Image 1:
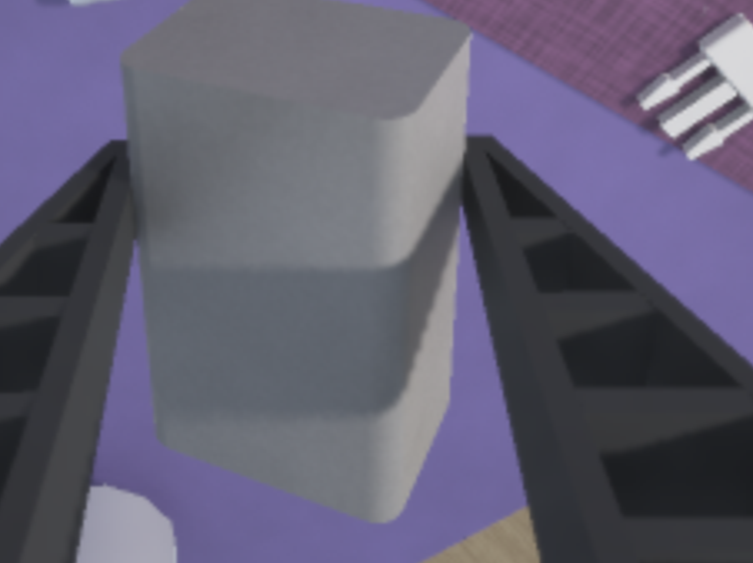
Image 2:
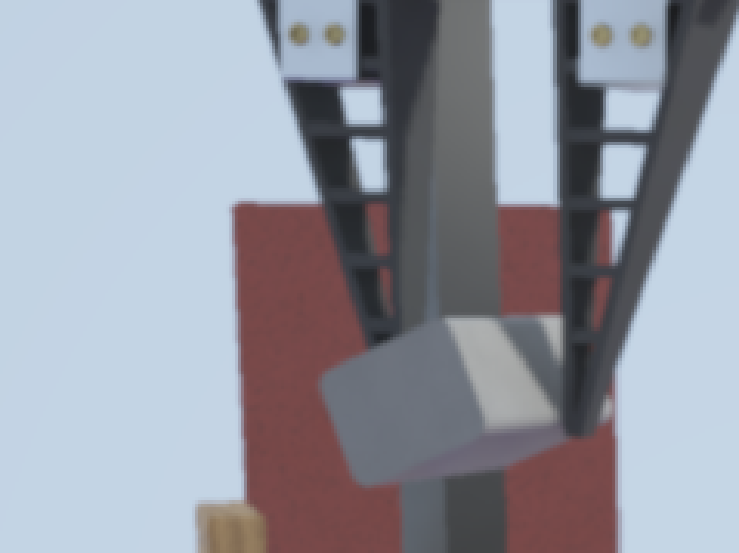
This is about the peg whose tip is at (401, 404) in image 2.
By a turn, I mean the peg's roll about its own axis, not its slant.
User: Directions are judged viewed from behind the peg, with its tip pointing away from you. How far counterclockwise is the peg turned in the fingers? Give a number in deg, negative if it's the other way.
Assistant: -24

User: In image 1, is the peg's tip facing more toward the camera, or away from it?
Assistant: Away
